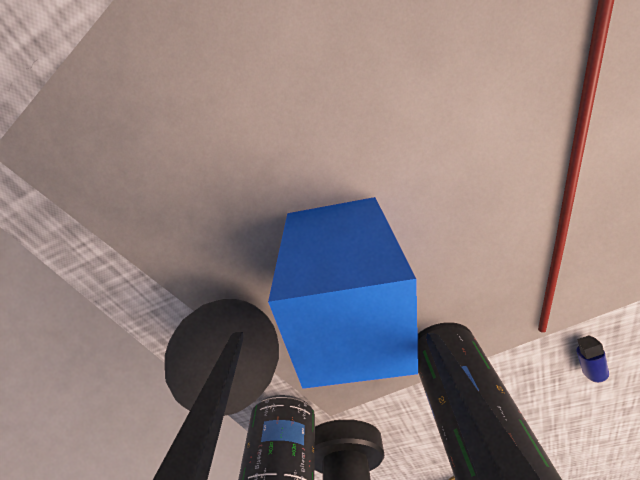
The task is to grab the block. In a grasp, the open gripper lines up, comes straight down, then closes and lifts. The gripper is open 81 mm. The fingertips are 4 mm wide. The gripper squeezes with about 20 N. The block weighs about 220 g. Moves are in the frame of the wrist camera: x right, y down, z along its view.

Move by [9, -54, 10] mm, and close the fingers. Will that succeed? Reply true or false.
false

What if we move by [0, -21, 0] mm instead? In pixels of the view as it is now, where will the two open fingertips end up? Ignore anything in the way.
[243, 286] and [426, 288]

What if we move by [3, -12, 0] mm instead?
[249, 307] and [432, 309]

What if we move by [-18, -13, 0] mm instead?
[202, 305] and [386, 306]

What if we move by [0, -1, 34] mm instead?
[260, 311] and [403, 312]
